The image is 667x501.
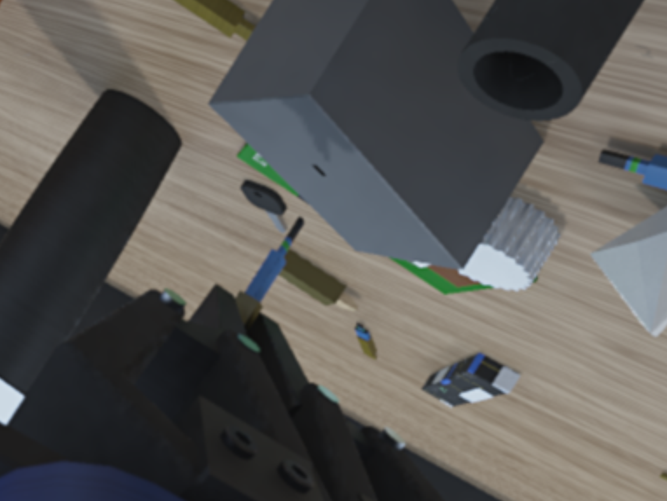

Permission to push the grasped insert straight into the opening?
Not yet. Swing the grasped insert's tail end 5 degrees toward the camera, pivoting on its leading end. Twist it 39 degrees counterclockwise, as seen from its tail end. Shift the grasped insert 3 mm left and 2 mm away from the camera. Then slide it straight in.

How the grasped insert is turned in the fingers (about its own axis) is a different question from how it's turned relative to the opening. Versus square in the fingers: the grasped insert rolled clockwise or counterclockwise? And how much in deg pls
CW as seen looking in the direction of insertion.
Unclear from this view: somewhere between 11 degrees clockwise and 36 degrees counterclockwise. I'd look again from closer, or from another side.

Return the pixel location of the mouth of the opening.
[319, 170]

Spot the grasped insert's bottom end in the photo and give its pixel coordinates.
[301, 219]

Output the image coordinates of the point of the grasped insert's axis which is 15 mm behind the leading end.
[265, 277]

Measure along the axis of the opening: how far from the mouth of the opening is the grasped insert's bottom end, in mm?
12 mm

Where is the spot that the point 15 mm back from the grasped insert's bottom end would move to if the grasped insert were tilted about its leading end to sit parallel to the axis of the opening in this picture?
[266, 276]

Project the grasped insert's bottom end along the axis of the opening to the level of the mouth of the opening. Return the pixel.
[330, 173]
